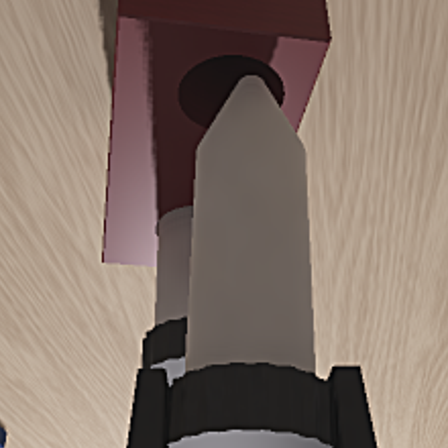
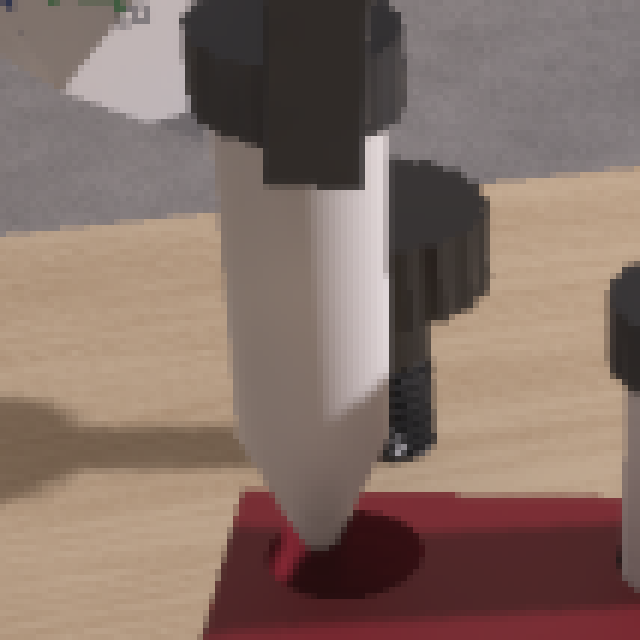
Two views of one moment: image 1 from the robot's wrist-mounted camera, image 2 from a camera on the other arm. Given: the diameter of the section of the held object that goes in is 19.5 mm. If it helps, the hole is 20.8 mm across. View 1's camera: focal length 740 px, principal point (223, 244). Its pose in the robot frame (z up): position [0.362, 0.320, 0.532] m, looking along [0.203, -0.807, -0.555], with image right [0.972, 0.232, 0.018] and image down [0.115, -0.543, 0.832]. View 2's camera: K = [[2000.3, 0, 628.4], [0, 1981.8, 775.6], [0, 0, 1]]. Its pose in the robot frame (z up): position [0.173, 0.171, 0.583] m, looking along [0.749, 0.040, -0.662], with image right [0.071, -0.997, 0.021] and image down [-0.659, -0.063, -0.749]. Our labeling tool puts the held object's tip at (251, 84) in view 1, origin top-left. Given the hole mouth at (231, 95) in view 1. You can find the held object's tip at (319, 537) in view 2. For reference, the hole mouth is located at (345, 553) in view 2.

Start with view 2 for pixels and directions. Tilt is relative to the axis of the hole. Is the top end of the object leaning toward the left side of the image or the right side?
Right side
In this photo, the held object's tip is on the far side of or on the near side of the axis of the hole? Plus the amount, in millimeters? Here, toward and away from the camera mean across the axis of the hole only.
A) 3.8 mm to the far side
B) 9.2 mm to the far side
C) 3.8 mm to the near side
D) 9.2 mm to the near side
A
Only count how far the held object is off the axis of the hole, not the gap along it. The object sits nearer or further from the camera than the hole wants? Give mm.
Further, 3.8 mm.
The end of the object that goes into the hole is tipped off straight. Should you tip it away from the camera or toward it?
toward
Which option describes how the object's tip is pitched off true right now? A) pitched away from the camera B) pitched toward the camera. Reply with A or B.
A
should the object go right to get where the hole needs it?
yes
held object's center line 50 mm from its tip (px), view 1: (250, 323)
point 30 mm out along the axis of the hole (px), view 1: (235, 221)
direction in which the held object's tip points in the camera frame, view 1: [0.02, -0.85, 0.52]
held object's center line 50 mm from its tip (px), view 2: (301, 194)
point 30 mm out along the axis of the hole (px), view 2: (327, 354)
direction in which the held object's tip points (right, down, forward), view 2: [-0.07, 0.73, 0.68]
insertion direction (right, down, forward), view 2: [-0.02, 0.75, 0.66]
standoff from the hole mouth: 0.3 mm
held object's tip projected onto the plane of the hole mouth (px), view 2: (319, 539)
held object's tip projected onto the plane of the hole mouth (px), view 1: (251, 83)
